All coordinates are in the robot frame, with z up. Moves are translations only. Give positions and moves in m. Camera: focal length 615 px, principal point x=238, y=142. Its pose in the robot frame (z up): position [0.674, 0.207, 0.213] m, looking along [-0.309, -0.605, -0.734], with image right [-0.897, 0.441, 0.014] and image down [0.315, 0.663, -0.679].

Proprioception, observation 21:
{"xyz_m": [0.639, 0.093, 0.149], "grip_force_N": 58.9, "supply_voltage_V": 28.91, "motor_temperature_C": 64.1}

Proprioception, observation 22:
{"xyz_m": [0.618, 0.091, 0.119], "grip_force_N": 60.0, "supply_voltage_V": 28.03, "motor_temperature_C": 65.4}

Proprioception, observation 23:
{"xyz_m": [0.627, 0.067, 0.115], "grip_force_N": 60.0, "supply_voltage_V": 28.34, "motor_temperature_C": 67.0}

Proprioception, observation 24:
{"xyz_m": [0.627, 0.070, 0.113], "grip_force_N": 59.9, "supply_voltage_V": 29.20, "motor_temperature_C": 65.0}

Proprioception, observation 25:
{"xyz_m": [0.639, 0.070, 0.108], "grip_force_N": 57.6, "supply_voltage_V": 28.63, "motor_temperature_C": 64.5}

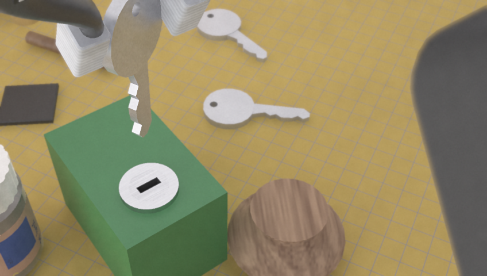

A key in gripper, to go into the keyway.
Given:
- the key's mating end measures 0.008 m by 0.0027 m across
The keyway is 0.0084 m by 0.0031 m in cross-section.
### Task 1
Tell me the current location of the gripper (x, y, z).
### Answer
[0.639, 0.070, 0.108]

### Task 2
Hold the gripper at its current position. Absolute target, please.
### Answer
[0.639, 0.070, 0.108]

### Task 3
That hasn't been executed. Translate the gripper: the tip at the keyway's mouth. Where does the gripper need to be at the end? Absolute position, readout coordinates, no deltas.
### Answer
[0.639, 0.070, 0.082]

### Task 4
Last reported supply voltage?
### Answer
28.63 V
